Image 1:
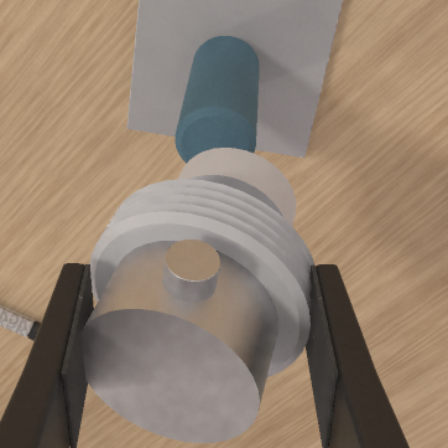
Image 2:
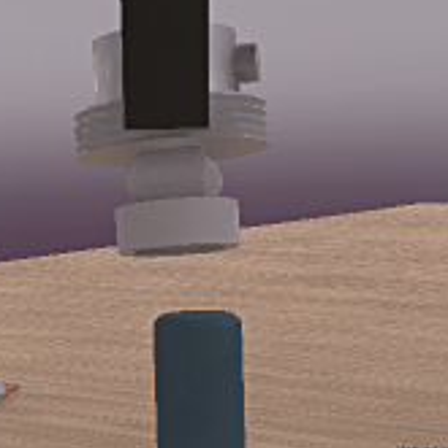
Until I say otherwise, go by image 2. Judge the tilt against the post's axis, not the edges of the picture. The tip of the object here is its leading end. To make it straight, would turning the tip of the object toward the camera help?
No

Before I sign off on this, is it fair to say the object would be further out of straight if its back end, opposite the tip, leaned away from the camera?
Yes

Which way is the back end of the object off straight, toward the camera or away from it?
Away from the camera, by 11°.

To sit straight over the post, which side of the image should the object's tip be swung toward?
Left

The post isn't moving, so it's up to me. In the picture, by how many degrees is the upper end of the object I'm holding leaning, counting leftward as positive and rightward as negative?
2°

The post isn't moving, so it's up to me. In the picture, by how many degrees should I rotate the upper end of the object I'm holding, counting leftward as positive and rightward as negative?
-2°

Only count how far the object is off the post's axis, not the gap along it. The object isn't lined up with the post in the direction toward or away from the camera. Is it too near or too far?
Too near

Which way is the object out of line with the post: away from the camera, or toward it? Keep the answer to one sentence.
It is out of line toward the camera.

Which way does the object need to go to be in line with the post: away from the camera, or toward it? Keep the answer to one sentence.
It needs to go away from the camera.

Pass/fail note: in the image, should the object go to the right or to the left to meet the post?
To the right
